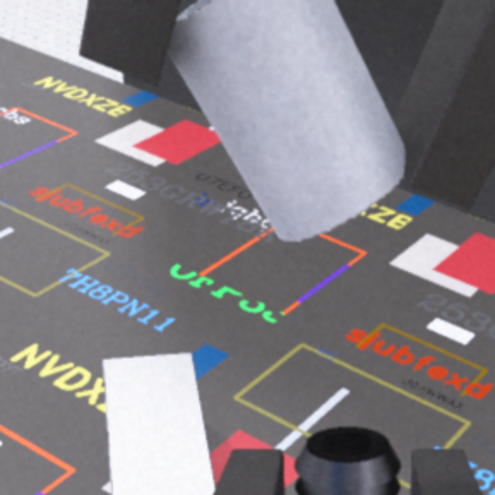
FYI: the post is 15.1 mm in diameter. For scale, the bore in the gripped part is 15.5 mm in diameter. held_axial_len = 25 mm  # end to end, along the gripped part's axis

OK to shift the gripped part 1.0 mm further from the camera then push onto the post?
No. Swing the gripped part's tail end 29° to the right and 6° further from the camera, pivoting on its leading end. Then make that move, and guide it straight on.
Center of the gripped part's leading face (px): [344, 198]
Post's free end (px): [347, 443]
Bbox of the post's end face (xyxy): [305, 426, 389, 462]
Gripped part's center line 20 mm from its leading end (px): [255, 35]
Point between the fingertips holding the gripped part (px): [284, 113]
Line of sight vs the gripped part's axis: 75°
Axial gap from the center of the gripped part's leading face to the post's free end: 33.0 mm
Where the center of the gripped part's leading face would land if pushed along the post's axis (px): [344, 447]
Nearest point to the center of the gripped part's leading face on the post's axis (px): [347, 197]
